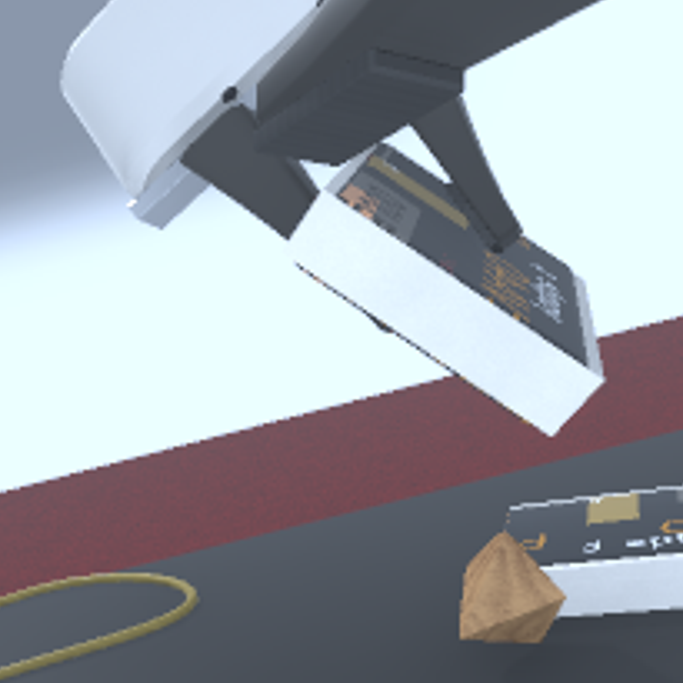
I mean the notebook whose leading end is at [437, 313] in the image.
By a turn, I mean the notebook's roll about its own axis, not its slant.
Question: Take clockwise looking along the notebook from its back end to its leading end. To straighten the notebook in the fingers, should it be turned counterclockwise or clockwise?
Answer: counterclockwise
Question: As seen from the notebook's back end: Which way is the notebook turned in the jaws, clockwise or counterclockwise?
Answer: clockwise
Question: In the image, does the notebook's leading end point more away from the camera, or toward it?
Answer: toward
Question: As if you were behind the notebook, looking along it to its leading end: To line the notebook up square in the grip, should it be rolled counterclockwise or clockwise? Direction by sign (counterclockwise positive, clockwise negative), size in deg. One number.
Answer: +17
